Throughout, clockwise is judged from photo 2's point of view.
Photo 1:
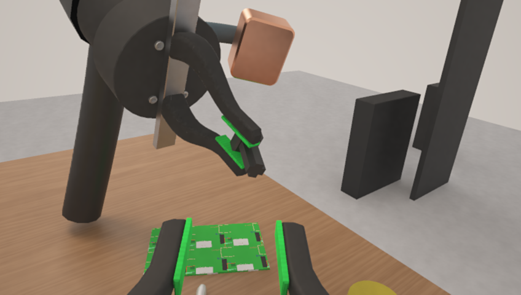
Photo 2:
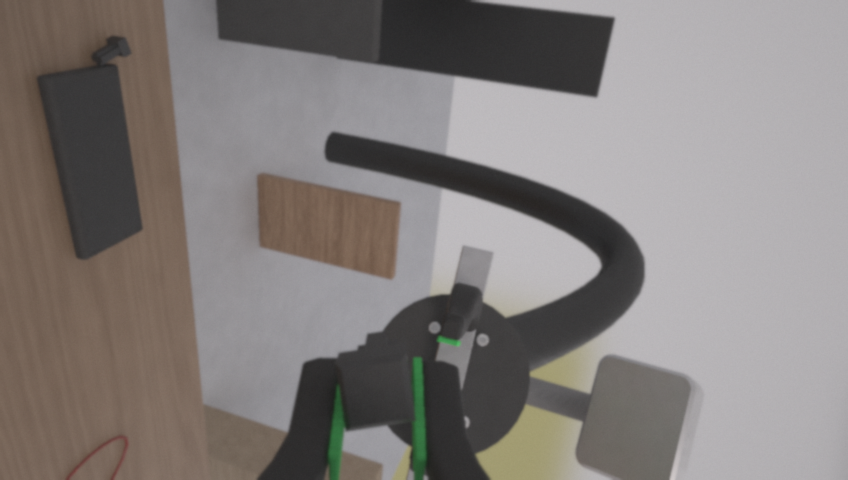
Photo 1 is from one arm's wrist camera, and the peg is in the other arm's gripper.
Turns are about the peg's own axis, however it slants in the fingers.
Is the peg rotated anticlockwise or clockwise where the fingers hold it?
anticlockwise
